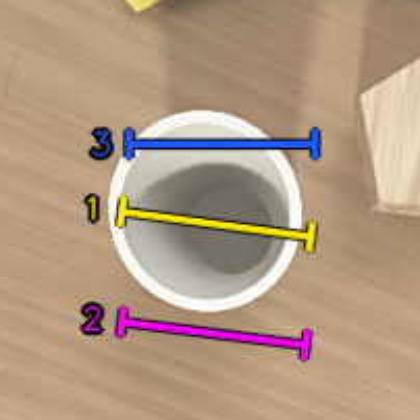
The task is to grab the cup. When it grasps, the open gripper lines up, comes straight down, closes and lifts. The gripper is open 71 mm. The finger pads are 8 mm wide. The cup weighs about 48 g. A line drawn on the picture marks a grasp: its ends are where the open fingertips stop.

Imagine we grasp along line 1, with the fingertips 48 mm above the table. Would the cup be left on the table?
No
